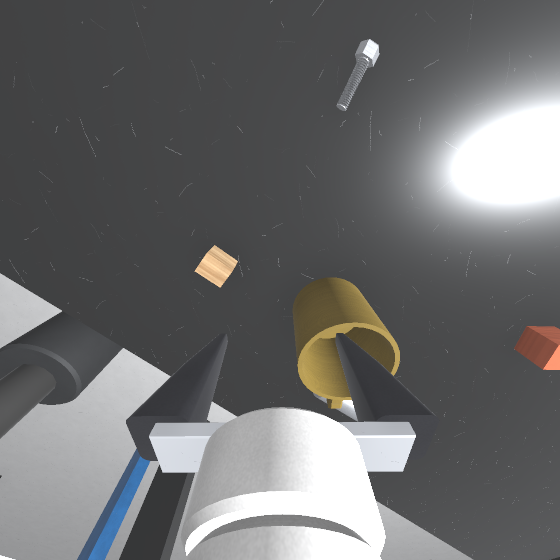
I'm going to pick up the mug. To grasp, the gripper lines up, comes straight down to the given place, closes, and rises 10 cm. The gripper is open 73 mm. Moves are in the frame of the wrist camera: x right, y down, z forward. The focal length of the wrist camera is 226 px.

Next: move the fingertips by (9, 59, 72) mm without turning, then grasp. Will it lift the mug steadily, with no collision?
No

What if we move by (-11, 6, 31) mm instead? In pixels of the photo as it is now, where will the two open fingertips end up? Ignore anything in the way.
(222, 335) and (312, 335)

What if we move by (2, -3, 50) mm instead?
(242, 320) and (323, 319)

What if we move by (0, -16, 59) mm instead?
(242, 304) and (320, 304)

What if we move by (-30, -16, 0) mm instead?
(183, 314) and (291, 313)

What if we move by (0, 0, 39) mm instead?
(238, 326) and (324, 325)

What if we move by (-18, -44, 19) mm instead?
(209, 273) and (305, 273)

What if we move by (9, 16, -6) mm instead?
(239, 365) and (352, 364)

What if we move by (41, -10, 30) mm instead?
(287, 315) and (377, 315)
